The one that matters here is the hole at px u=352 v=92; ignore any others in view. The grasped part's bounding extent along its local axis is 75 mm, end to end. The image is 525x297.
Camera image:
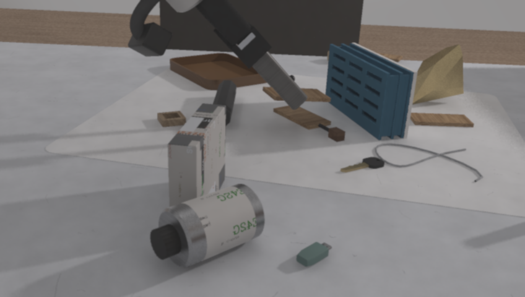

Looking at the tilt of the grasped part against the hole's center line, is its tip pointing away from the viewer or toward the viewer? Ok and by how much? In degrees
away, 8 degrees
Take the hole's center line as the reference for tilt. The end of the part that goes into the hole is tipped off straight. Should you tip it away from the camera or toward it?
toward
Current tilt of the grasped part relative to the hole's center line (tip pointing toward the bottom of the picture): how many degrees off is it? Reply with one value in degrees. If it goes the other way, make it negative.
4
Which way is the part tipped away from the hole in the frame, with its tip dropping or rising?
dropping
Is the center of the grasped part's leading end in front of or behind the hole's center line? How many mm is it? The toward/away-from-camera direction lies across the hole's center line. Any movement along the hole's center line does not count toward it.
Hard to tell from this view: probably between 11 mm in front and 1 mm behind. I'd look again from closer, or from another side.
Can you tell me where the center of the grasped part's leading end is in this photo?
(323, 95)
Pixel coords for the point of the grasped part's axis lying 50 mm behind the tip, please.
(287, 94)
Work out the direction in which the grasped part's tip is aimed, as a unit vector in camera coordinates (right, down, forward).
[0.90, -0.02, 0.43]
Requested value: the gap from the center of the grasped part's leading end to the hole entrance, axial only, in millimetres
43 mm
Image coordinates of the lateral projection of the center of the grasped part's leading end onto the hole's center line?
(320, 94)
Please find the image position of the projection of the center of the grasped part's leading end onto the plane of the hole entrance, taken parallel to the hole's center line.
(355, 93)
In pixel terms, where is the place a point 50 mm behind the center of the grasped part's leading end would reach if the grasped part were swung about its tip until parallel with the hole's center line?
(285, 97)
